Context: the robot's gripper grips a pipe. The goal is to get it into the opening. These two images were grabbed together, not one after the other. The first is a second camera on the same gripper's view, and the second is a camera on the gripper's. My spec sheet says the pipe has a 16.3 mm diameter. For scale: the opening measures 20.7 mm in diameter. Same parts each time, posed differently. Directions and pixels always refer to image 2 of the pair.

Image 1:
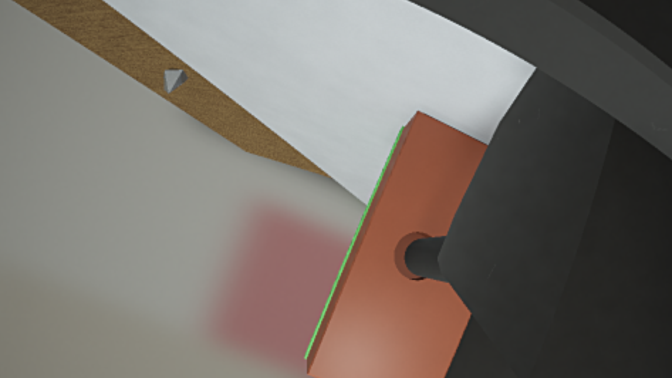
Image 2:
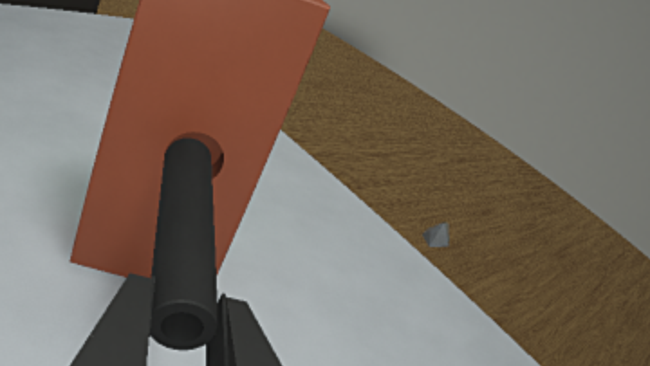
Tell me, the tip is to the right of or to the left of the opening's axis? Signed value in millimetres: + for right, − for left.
-2.2
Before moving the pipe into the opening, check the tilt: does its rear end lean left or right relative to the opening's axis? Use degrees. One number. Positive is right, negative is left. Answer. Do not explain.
0.0
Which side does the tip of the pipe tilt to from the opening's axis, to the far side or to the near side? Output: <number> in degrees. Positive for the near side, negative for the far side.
0.0
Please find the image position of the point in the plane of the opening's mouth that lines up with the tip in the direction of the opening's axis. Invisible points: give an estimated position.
(187, 158)
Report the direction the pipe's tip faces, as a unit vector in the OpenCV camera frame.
[0.00, -0.47, 0.88]
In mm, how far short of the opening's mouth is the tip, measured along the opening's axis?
0.7 mm

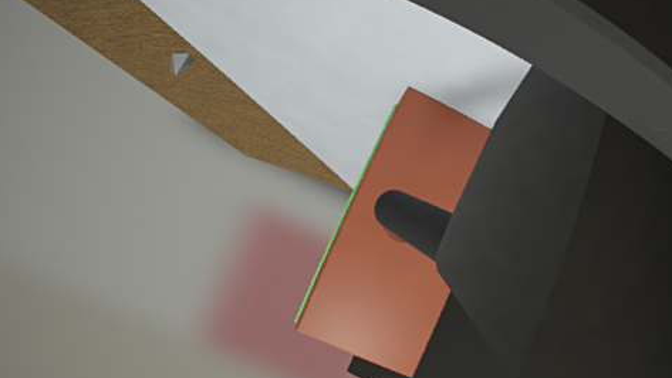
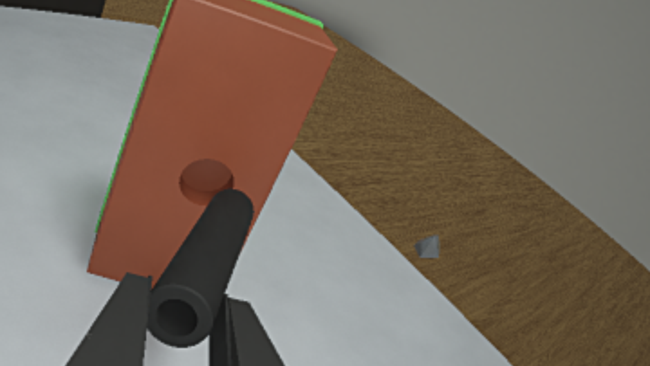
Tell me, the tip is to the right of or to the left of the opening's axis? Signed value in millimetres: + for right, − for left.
8.5
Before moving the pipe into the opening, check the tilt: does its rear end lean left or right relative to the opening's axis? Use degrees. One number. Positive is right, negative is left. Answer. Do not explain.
-10.6
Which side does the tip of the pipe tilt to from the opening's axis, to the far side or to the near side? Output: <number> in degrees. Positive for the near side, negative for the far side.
-16.9
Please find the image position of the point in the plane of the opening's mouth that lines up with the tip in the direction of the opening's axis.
(229, 188)
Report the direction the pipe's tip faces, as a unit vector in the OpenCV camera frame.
[0.21, -0.22, 0.95]
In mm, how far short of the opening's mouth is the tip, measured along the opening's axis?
15.2 mm

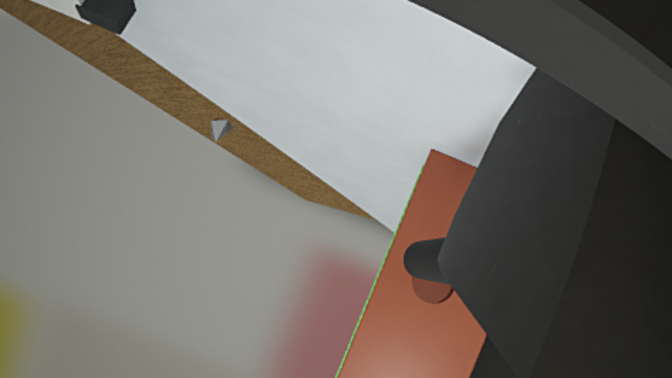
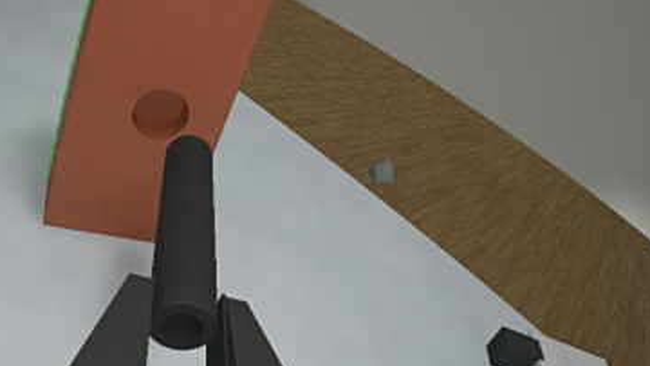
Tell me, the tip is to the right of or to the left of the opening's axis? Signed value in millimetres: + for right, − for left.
6.6
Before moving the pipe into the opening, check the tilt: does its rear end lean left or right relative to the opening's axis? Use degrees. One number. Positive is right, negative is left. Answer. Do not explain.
-7.8
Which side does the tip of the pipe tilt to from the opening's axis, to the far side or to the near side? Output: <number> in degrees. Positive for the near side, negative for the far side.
-5.9
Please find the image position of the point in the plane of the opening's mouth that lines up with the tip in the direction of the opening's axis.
(182, 132)
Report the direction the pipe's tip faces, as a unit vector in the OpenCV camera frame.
[0.01, -0.49, 0.87]
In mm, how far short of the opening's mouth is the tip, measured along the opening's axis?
16.4 mm

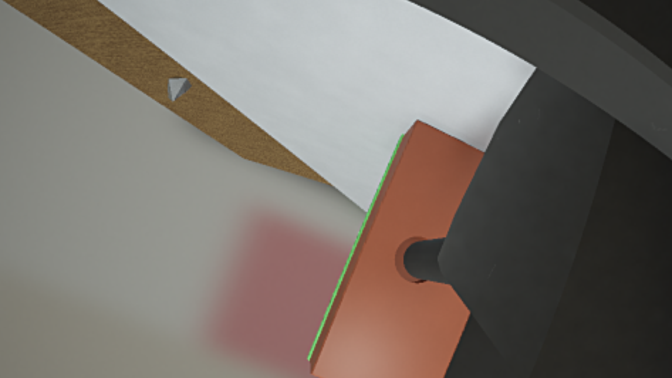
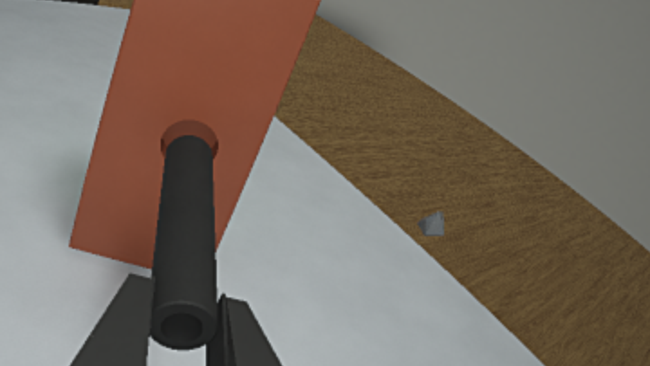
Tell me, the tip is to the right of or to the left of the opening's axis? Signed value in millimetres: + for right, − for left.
0.0
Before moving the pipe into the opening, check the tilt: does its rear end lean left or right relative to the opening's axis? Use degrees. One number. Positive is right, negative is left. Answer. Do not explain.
0.0
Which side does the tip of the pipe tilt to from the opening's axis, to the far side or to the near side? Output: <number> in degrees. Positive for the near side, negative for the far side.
0.0
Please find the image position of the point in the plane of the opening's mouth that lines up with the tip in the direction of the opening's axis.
(189, 146)
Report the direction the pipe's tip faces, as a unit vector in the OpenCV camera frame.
[0.01, -0.49, 0.87]
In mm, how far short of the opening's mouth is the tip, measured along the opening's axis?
7.7 mm
